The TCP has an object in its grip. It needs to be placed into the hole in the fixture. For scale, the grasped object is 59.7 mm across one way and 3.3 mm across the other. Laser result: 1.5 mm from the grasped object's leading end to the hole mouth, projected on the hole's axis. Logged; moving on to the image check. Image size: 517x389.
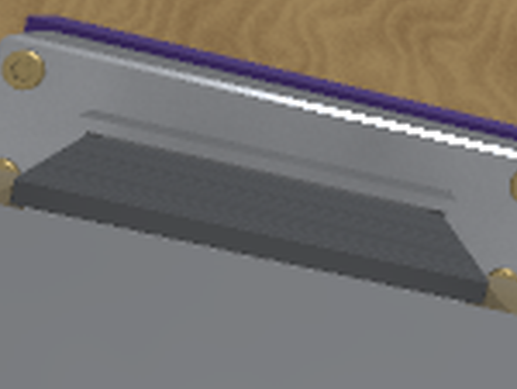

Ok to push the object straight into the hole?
Yes. It's lined up and straight, so push it straight in.
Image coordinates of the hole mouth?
(267, 184)
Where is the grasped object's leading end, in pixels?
(266, 186)
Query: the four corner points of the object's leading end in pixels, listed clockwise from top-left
(85, 135), (443, 215), (438, 234), (81, 155)
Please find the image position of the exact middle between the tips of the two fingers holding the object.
(255, 242)
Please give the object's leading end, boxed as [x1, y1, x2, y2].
[81, 135, 443, 234]
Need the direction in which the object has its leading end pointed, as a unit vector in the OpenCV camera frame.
[-0.12, -0.09, 0.99]
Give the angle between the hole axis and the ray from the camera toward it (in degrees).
9
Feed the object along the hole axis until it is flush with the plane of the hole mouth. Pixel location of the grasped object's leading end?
(266, 184)
